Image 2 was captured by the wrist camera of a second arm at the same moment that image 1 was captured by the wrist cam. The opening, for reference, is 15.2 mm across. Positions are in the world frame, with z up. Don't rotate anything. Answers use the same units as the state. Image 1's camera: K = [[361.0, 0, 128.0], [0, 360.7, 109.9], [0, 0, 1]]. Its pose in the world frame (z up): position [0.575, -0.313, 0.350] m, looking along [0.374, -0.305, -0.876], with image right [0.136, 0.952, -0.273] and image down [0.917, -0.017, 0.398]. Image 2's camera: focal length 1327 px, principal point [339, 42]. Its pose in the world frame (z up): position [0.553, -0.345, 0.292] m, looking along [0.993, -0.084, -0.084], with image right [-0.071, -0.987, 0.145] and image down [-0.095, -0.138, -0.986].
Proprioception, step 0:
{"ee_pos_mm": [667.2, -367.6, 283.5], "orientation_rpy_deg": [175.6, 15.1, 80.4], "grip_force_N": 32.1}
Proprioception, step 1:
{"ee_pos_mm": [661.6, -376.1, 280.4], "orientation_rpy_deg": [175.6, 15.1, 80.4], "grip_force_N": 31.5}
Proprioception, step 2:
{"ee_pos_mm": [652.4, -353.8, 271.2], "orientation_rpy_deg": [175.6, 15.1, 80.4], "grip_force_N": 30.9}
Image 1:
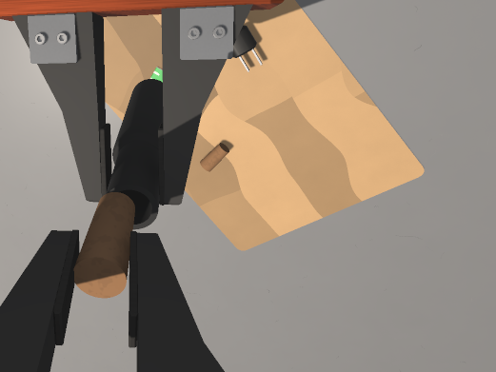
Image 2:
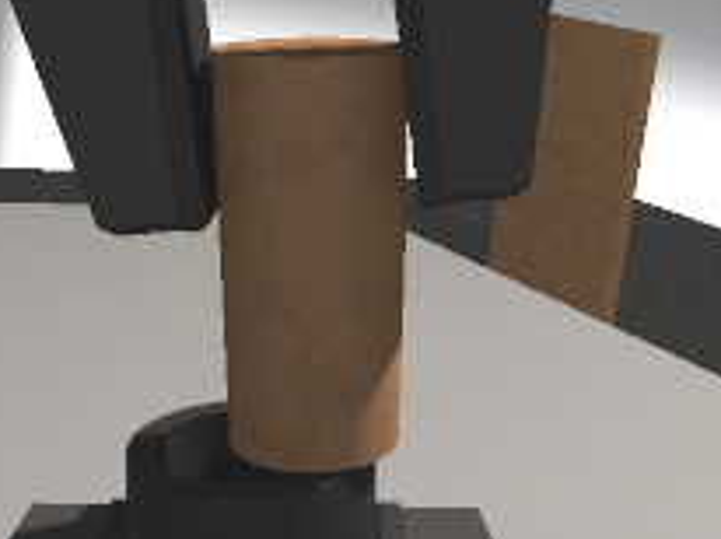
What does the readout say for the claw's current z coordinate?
271.2 mm
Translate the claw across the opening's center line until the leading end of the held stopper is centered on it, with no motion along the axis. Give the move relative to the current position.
[0.7, 4.8, -0.7]
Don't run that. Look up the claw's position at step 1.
[661.6, -376.1, 280.4]
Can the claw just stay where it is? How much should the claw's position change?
[0.0, 0.0, 0.0]
